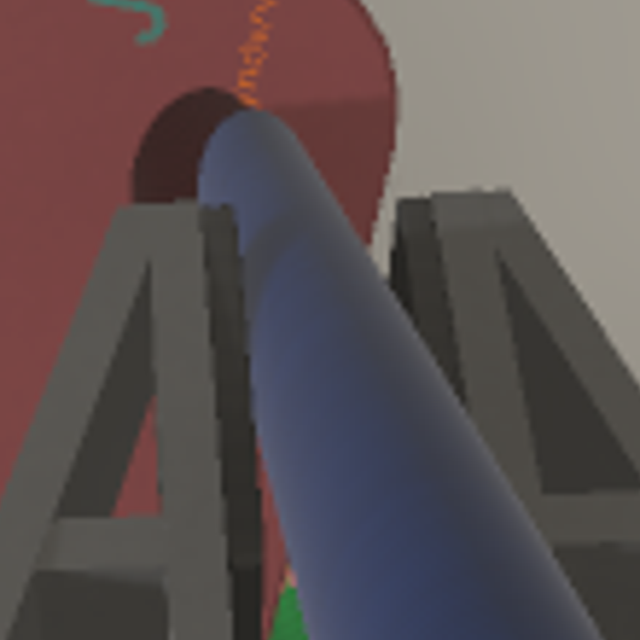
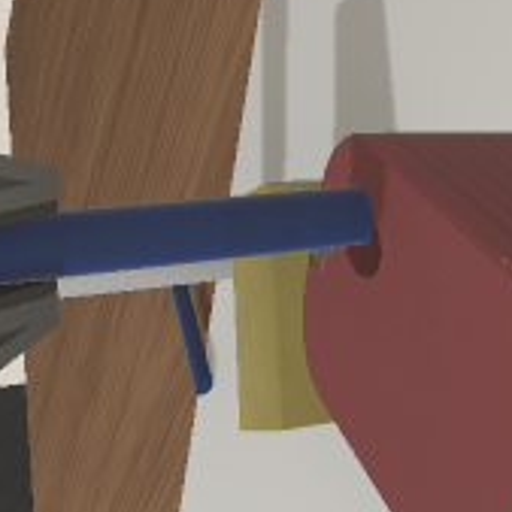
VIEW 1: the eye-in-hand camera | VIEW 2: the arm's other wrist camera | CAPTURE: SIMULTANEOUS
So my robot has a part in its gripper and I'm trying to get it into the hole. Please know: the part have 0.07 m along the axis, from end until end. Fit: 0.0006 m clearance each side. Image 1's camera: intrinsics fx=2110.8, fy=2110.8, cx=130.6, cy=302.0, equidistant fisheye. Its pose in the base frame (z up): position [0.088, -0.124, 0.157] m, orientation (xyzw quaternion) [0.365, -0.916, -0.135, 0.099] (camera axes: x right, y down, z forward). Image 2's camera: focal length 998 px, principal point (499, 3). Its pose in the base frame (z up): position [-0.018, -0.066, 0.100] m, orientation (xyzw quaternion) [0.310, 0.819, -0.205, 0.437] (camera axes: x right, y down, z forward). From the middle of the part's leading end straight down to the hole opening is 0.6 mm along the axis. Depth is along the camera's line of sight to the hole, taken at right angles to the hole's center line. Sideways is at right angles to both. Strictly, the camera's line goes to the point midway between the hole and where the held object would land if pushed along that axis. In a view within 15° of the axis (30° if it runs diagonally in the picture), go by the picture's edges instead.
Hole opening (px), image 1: (198, 177)
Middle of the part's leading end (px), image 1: (254, 189)
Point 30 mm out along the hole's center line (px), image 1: (294, 401)
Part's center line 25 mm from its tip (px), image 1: (302, 304)
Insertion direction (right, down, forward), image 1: [-0.08, -0.32, 0.94]
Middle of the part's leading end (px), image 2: (360, 214)
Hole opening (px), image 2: (361, 240)
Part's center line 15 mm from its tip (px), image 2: (200, 230)
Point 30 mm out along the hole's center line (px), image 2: (23, 263)
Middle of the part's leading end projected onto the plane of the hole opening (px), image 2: (365, 214)
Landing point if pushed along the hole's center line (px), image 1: (253, 186)
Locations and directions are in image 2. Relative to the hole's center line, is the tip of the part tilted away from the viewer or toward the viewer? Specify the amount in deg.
Toward, 6.6°
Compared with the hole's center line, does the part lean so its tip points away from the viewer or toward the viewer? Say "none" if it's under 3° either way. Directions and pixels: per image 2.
Toward
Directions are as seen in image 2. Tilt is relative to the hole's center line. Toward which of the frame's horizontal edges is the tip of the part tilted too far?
Toward the top edge
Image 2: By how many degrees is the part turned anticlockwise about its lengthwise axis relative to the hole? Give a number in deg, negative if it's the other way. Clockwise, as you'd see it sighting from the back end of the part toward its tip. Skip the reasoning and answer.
13.9
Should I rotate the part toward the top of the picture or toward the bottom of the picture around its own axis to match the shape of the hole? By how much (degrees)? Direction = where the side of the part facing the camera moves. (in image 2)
Down, 13.9°
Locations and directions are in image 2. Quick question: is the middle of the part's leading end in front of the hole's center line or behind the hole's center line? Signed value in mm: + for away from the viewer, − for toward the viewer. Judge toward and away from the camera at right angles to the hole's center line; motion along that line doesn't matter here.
-1
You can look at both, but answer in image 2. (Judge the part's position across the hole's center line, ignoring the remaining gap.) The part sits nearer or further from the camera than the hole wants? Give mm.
Nearer, 1 mm.
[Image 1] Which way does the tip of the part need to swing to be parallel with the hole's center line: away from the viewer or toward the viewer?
Toward
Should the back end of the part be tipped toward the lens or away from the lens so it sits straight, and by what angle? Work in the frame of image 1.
Away from the lens, 7.0°
